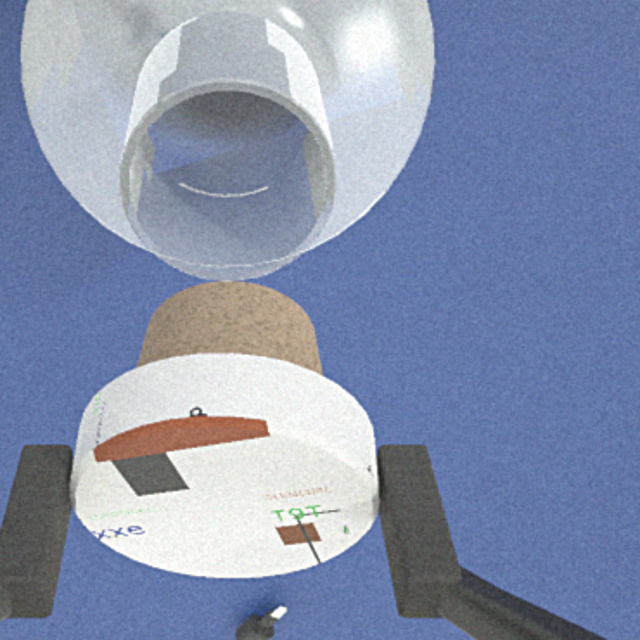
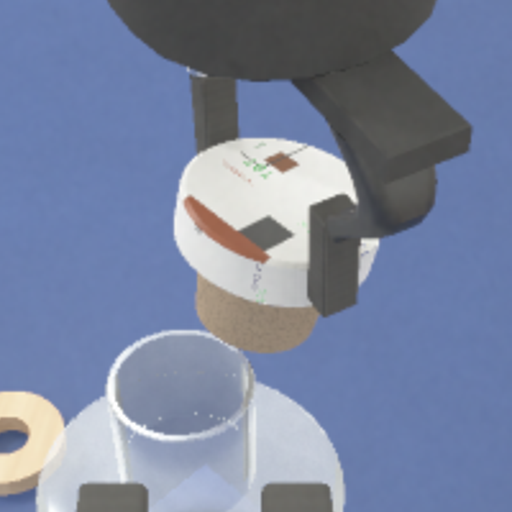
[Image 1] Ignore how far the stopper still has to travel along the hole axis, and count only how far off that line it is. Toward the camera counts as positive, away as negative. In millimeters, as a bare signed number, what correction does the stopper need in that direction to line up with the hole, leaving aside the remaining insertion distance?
21.1
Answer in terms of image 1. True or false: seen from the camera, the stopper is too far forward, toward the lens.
False
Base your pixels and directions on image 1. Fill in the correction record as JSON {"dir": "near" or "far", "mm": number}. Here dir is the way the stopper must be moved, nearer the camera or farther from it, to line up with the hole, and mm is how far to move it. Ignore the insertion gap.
{"dir": "near", "mm": 21.1}
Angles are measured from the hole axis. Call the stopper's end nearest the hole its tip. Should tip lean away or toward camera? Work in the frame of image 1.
away
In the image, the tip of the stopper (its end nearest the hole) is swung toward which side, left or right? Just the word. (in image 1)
right
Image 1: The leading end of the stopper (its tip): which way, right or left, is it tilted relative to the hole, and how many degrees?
Right, 2°
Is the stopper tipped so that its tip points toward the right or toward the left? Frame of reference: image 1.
Its tip points toward the right.
